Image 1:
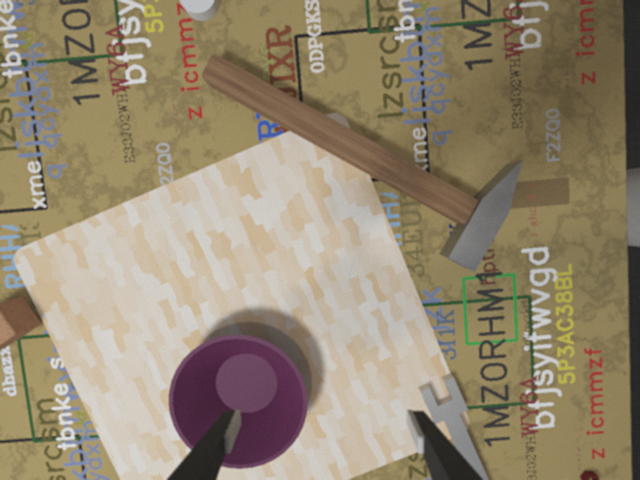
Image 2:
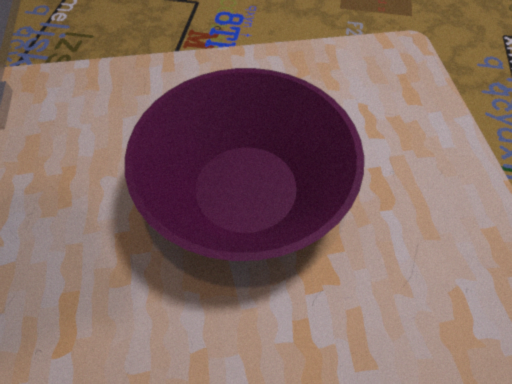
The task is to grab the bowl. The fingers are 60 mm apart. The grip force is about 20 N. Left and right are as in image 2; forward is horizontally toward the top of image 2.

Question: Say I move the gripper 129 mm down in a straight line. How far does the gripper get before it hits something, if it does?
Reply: All the way
